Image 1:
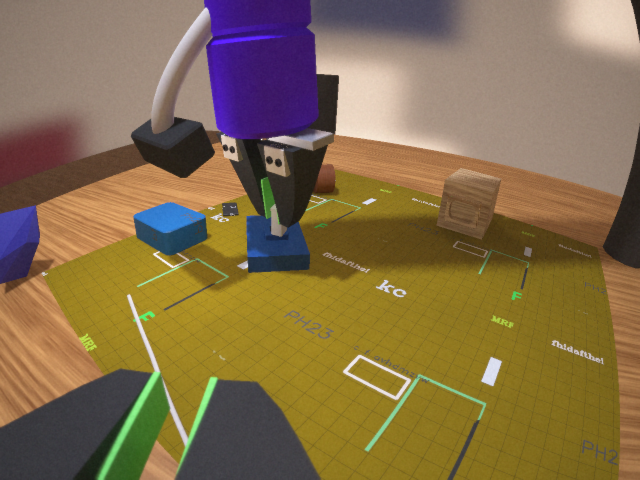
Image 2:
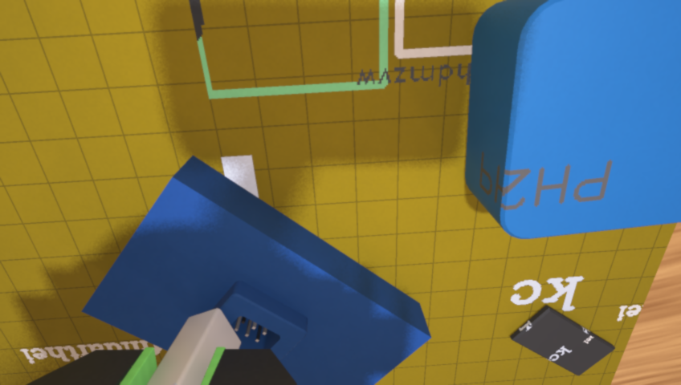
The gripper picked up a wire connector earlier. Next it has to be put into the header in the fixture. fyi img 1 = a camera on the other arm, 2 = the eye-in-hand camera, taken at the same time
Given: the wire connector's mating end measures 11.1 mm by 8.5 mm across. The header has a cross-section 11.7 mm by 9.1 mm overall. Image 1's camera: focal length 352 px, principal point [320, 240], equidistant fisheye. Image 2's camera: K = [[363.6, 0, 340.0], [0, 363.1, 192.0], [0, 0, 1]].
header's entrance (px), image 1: [275, 228]
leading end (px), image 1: [279, 232]
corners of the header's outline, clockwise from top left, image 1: [269, 225], [280, 225], [282, 231], [270, 232]
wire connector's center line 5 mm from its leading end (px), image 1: [279, 226]
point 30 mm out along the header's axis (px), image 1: [275, 192]
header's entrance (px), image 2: [250, 337]
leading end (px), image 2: [215, 330]
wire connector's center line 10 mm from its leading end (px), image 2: [197, 365]
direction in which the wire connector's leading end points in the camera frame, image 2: [0.04, -0.36, 0.93]
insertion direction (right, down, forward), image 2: [-0.04, -0.43, 0.90]
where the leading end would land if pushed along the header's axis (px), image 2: [216, 327]
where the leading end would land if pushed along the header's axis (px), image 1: [279, 233]

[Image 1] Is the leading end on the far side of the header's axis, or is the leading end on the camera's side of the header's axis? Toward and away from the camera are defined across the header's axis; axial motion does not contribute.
camera's side

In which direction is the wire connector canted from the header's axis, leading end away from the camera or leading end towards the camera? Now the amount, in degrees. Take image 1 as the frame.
6.7° away

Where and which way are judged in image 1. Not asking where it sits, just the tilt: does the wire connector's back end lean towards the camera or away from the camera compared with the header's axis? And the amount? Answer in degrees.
6.7° towards

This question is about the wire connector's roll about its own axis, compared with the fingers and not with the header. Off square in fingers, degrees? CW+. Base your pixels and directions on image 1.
-23.4°

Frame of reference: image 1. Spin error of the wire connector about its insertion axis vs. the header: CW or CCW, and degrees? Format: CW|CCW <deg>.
CW 28.6

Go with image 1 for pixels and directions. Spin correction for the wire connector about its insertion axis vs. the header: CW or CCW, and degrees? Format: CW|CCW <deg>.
CCW 28.6

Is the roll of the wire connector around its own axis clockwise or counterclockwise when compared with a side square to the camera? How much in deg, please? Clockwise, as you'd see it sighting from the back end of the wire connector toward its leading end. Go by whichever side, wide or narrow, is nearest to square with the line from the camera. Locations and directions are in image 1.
Unclear from this view: somewhere between 29.0° clockwise and 4.0° counterclockwise. I'd look again from closer, or from another side.

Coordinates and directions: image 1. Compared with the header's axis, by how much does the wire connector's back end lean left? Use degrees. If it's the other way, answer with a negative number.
-0.2
